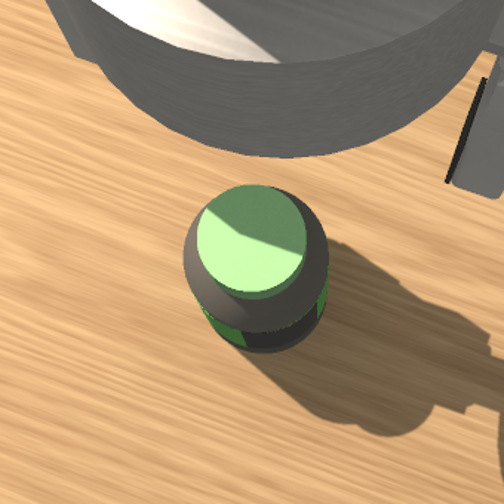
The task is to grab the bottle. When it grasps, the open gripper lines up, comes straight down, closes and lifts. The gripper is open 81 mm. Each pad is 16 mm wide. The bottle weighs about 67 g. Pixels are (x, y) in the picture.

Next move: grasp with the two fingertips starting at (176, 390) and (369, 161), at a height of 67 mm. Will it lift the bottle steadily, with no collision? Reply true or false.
true
